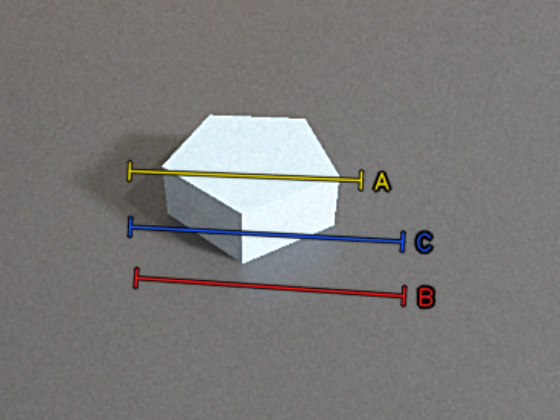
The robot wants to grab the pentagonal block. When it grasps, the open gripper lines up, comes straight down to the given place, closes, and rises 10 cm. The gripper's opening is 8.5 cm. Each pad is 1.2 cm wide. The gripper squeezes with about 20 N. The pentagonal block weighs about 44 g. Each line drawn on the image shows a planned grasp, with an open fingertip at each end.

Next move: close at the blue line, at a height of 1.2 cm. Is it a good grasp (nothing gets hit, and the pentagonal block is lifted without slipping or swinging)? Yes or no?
No
